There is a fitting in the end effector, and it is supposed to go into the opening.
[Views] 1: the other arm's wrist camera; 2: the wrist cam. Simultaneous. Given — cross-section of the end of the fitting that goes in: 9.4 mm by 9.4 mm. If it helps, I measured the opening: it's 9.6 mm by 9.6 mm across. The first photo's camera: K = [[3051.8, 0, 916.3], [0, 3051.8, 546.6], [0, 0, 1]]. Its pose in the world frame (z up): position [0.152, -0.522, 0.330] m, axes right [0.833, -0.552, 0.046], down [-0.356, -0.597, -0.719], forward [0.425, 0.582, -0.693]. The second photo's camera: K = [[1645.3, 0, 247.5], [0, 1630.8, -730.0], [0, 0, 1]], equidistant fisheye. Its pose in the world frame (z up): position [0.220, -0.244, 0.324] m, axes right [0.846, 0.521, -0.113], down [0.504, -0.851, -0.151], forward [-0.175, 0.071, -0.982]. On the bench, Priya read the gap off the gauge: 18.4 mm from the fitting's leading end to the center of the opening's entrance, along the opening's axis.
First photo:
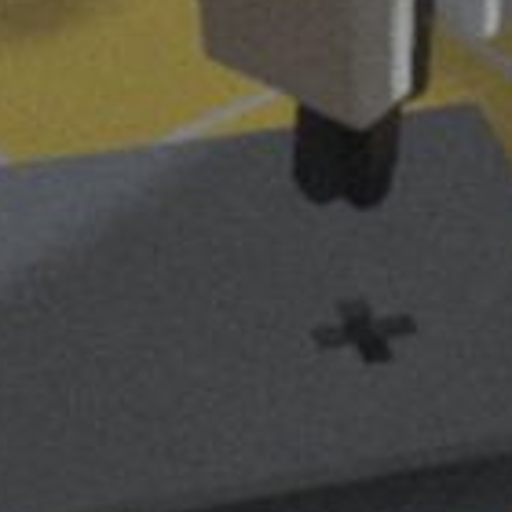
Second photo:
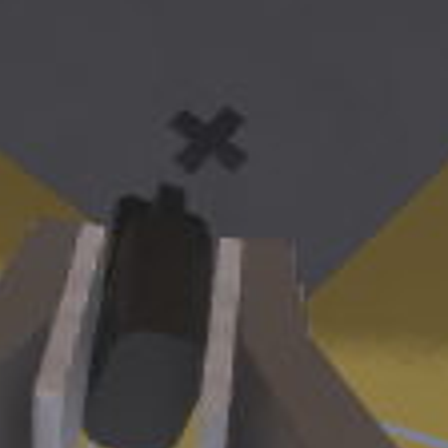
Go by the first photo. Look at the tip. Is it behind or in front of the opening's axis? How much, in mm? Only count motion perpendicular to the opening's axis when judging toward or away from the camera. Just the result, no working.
3.4 mm in front

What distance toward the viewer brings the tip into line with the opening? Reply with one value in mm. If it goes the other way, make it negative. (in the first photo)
-3.4

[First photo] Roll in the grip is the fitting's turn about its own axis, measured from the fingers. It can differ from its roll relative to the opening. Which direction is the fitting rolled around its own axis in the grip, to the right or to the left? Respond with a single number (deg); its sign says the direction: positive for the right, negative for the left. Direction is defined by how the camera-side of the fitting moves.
-15.2

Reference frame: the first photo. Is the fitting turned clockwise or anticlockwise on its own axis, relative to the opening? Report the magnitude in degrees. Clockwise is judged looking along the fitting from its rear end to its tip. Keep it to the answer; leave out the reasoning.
20.4° anticlockwise

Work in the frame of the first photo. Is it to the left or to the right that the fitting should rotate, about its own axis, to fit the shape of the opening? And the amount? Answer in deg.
20.4° left

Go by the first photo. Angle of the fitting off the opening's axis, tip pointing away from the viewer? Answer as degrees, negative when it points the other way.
-2.0
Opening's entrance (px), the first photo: (364, 331)
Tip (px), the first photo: (343, 189)
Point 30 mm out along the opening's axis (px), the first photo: (372, 56)
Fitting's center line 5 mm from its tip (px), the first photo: (347, 140)
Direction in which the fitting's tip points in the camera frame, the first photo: [-0.17, 0.76, 0.62]
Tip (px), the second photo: (159, 212)
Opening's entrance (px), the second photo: (209, 141)
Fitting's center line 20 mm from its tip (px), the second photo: (152, 311)
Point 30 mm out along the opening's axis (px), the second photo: (191, 268)
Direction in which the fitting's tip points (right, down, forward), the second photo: [-0.02, 0.07, 1.00]
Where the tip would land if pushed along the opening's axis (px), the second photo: (173, 139)
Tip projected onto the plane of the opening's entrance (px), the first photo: (340, 353)
